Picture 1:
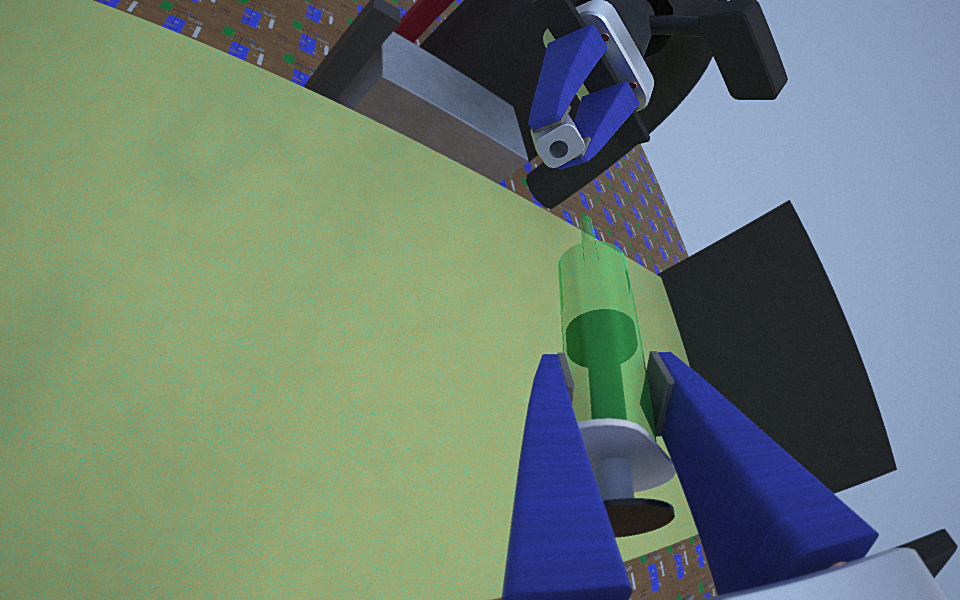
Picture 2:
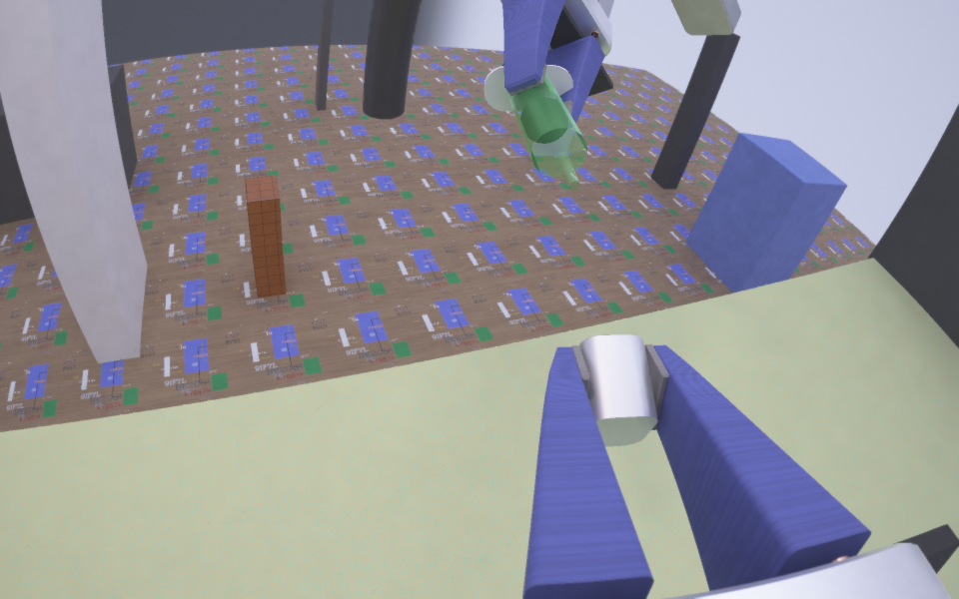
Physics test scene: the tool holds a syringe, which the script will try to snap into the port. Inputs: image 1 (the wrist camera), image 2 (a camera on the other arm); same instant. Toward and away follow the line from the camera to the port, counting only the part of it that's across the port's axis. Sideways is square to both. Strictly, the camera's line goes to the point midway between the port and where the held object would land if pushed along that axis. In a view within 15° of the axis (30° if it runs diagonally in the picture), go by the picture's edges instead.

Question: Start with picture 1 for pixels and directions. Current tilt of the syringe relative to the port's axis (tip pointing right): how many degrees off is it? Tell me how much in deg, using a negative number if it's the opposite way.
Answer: 7
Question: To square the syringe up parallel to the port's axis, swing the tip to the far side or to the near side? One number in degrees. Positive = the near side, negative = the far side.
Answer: -7
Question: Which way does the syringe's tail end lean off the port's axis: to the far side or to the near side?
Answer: Far side
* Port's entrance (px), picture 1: (558, 149)
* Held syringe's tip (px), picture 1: (585, 220)
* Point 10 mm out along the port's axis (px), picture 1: (561, 157)
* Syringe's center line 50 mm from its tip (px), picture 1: (600, 330)
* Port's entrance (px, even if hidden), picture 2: (602, 356)
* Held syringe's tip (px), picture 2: (574, 186)
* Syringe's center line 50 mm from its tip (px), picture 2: (546, 123)
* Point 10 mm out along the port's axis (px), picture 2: (598, 325)
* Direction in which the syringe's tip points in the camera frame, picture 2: [0.10, 0.72, -0.69]
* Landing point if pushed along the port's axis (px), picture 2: (602, 356)
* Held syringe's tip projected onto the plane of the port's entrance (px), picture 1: (558, 149)
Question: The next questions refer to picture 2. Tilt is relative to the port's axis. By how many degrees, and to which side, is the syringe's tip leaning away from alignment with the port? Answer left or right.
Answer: 8 degrees, right
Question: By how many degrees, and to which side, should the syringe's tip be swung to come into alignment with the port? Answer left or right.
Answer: 8 degrees, left
